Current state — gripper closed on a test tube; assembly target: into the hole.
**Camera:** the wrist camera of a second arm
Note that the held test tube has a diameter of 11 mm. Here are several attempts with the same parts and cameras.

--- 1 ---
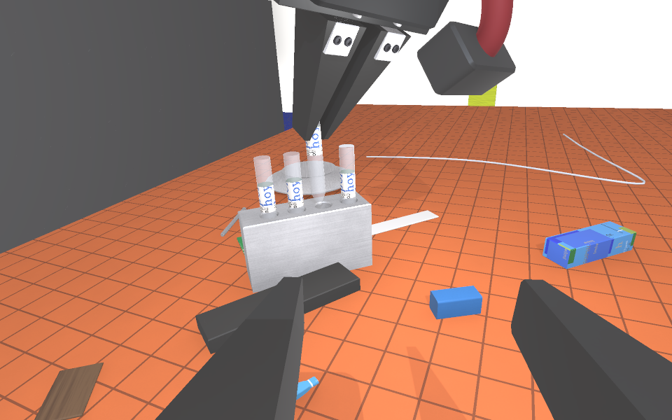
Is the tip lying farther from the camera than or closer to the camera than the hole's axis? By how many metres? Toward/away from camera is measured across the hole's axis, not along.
closer, 0.0025 m

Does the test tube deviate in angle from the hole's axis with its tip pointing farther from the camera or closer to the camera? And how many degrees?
closer, 1.4 deg

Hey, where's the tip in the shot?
(319, 204)

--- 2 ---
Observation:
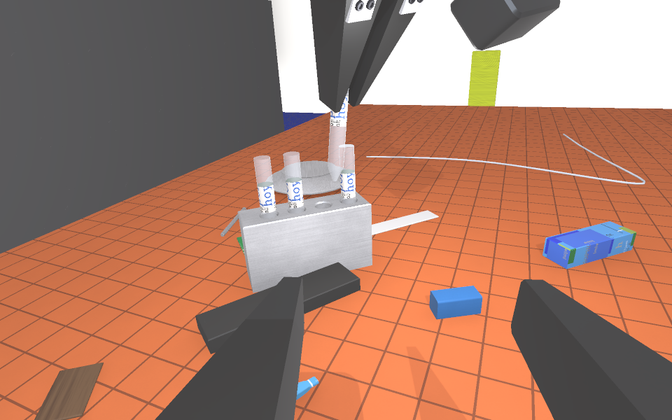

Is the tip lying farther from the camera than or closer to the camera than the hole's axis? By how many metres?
closer, 0.0097 m

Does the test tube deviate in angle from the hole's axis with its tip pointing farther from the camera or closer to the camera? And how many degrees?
closer, 5.1 deg

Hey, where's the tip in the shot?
(334, 180)

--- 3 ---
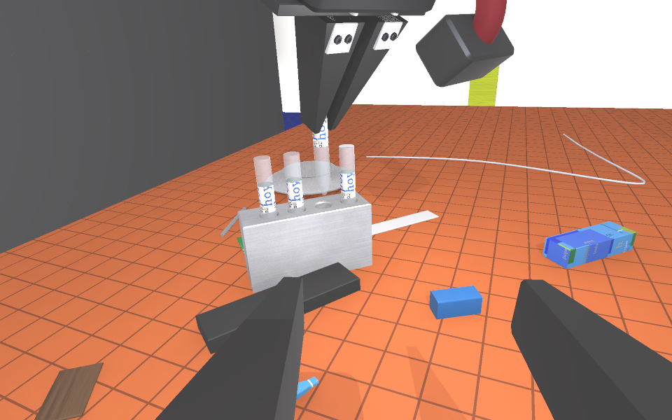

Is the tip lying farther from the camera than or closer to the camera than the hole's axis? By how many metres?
farther, 0.0089 m

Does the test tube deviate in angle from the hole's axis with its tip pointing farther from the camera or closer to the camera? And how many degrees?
0.0 deg

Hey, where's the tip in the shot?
(324, 194)

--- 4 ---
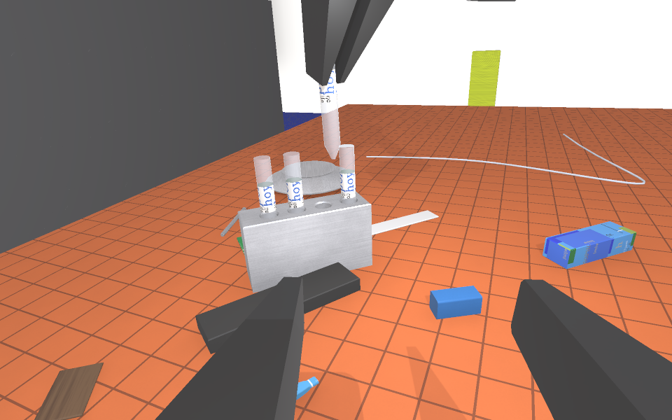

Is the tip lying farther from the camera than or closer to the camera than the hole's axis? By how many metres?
closer, 0.0105 m

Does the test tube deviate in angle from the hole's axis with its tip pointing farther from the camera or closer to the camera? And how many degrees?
closer, 1.5 deg

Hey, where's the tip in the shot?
(333, 158)

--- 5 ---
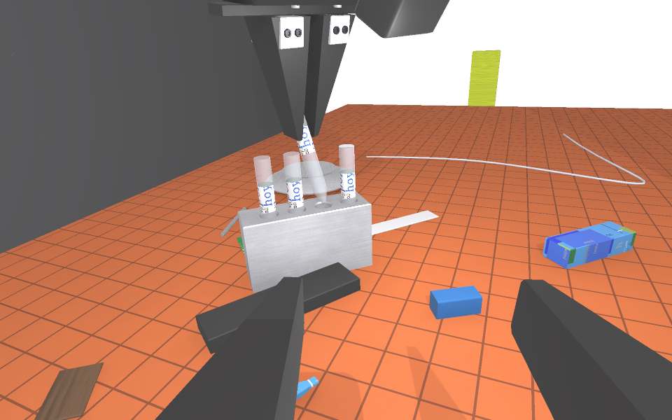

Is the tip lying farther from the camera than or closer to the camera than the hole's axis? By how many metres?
farther, 0.0031 m

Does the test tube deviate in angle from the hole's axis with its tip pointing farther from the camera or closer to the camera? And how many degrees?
closer, 14.5 deg

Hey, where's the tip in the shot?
(324, 202)

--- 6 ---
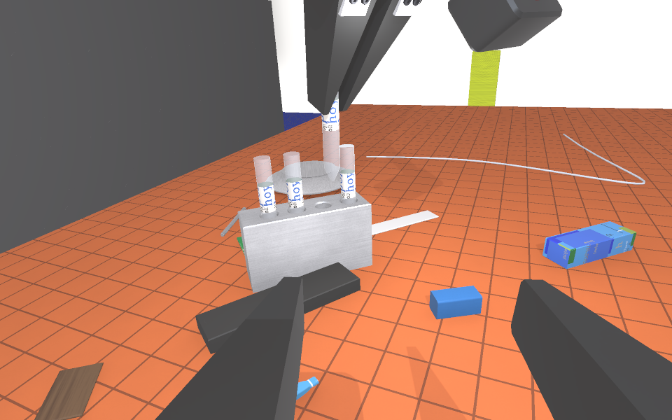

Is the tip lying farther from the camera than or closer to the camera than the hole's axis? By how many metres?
closer, 0.0096 m

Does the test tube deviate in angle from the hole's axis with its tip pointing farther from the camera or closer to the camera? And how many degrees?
farther, 8.7 deg

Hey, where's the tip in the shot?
(332, 180)

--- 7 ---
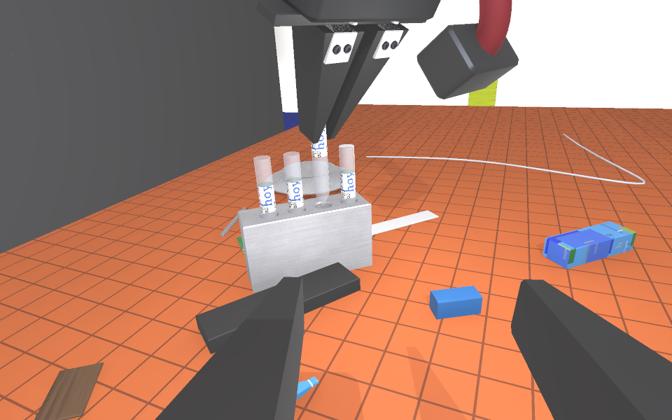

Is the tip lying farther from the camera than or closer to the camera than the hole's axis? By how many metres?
0.0000 m

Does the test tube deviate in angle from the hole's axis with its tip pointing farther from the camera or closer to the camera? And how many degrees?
0.0 deg

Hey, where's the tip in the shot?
(323, 204)

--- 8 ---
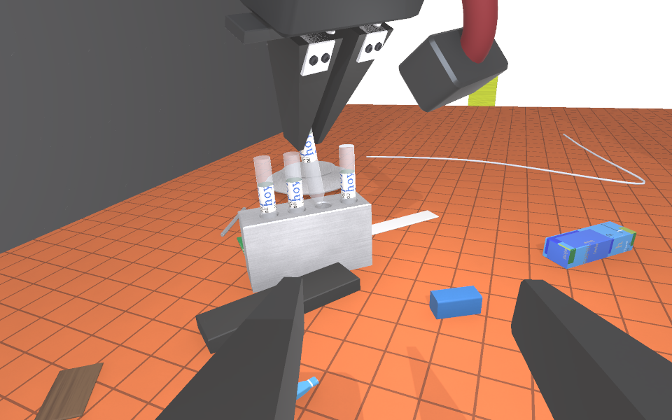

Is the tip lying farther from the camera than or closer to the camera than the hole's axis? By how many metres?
closer, 0.0012 m

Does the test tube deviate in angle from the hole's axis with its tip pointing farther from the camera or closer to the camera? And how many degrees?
farther, 9.2 deg

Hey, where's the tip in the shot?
(319, 205)
